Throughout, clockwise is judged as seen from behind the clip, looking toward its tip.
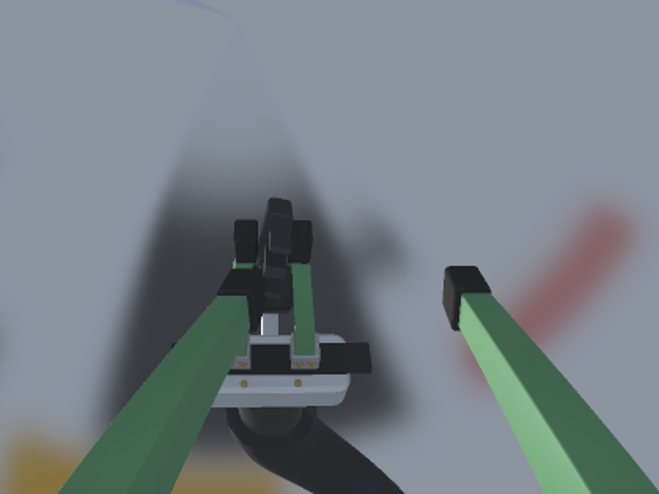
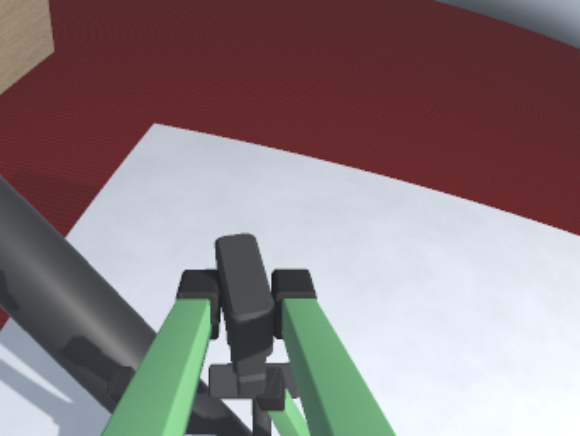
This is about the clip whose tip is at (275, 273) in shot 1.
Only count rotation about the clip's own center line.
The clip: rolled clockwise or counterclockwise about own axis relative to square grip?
Counterclockwise
